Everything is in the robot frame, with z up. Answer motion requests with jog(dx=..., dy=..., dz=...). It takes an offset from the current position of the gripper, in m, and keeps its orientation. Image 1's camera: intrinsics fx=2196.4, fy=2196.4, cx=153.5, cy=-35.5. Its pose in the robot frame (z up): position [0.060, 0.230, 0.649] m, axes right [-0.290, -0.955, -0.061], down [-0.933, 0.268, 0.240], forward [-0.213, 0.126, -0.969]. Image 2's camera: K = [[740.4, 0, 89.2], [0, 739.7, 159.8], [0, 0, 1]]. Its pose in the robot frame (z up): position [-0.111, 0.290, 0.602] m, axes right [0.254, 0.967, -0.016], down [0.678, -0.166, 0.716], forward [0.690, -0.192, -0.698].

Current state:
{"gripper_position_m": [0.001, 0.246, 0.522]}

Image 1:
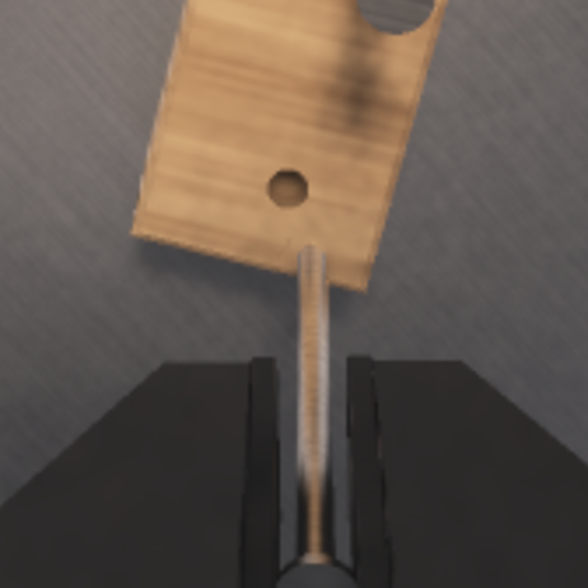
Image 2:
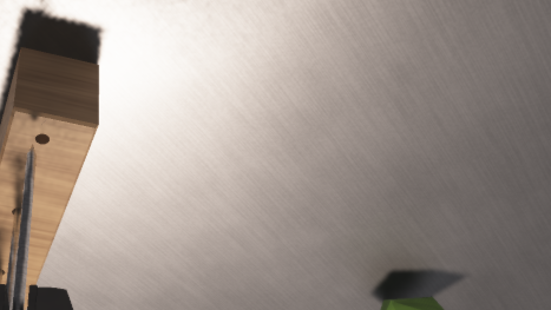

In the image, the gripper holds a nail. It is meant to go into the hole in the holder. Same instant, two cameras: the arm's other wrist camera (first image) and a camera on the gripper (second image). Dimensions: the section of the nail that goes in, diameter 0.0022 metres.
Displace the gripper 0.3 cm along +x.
jog(dx=0.003, dy=0.000, dz=0.000)
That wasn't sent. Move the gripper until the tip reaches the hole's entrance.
jog(dx=0.003, dy=0.001, dz=-0.005)
